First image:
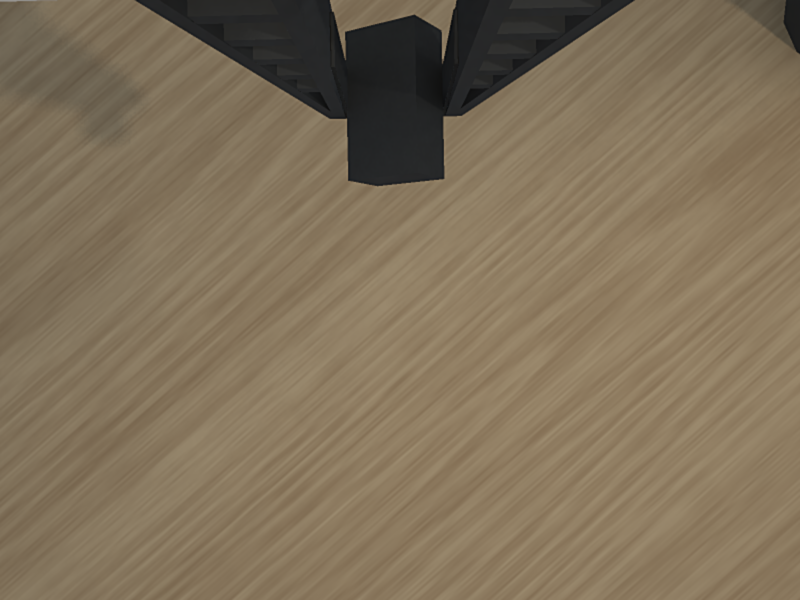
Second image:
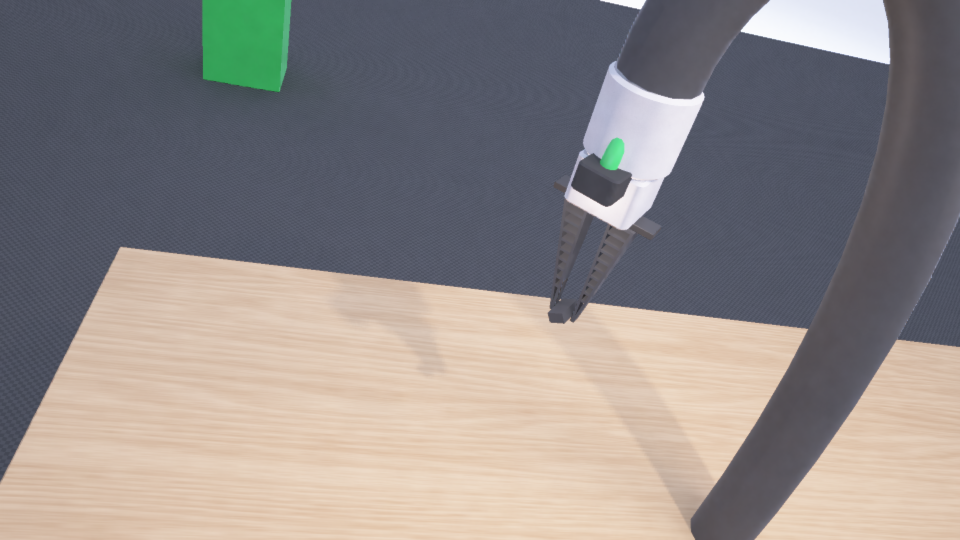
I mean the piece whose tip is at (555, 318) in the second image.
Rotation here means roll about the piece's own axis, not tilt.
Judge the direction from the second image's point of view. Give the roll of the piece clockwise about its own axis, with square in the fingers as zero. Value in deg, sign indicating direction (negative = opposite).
-31.8
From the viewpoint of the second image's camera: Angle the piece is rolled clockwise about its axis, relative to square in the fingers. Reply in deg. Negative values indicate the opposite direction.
-31.8
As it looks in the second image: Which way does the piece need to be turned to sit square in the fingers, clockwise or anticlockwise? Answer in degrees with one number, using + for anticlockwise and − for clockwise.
-31.8
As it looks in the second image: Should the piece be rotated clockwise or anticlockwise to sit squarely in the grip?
clockwise
